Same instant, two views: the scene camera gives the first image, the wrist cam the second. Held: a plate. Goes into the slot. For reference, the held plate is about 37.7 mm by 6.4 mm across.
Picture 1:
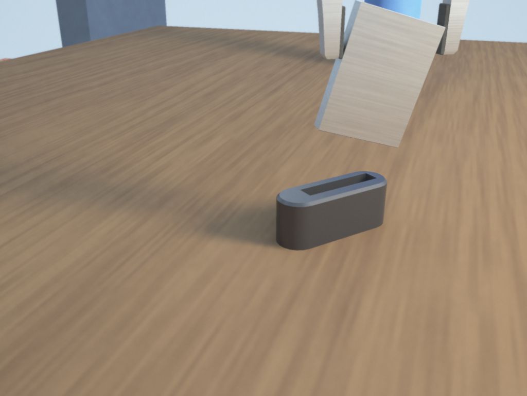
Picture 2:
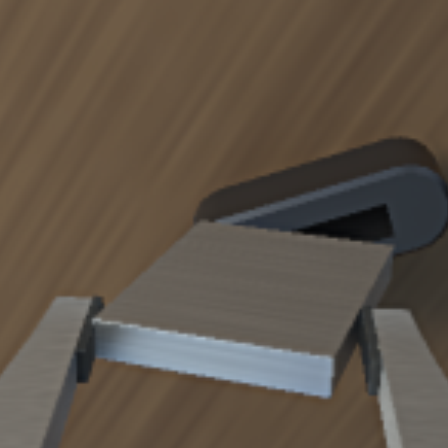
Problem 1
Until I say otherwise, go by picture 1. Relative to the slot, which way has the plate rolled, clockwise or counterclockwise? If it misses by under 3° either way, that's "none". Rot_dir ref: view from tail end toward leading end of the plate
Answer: clockwise
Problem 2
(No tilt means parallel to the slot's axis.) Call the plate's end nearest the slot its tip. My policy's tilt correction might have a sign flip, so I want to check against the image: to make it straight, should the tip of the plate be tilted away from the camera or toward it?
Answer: The tip should be tilted away from the camera.
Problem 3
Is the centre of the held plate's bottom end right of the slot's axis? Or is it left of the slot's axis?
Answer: right
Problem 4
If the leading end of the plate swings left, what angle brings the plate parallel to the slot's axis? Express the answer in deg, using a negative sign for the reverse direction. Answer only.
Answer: -15
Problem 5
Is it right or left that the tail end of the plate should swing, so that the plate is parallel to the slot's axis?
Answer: left
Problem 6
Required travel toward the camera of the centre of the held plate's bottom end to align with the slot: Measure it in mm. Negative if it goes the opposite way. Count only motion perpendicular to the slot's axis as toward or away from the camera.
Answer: -7.4
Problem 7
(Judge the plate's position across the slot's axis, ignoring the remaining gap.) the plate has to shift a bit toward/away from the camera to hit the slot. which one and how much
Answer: away, 7.4 mm
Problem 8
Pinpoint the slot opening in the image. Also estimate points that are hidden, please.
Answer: (339, 183)
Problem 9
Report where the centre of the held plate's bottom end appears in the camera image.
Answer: (356, 136)
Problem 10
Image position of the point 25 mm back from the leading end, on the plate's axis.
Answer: (377, 79)
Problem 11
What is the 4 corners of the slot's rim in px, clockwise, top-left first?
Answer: (299, 189), (366, 173), (377, 178), (310, 195)
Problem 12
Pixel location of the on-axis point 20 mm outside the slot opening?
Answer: (342, 141)
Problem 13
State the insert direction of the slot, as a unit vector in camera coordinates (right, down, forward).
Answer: [0.00, 0.91, 0.40]
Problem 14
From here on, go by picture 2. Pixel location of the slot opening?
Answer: (302, 245)
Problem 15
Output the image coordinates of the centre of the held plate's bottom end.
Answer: (293, 248)
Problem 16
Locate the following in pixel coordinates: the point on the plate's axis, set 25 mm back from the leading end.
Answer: (257, 295)
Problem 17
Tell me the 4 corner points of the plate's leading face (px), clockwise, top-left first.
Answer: (200, 220), (394, 245), (390, 278), (199, 251)
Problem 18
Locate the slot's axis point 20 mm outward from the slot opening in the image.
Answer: (305, 283)
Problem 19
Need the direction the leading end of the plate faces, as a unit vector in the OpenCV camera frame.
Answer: [0.32, -0.38, 0.87]
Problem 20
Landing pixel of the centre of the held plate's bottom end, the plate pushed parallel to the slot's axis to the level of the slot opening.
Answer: (291, 204)
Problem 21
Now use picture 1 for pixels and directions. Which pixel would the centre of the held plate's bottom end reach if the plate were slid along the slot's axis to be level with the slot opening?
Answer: (352, 190)
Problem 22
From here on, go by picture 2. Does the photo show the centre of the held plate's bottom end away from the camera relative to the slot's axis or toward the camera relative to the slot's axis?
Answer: toward
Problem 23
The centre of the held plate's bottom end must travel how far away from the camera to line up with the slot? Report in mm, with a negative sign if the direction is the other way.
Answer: 9.3
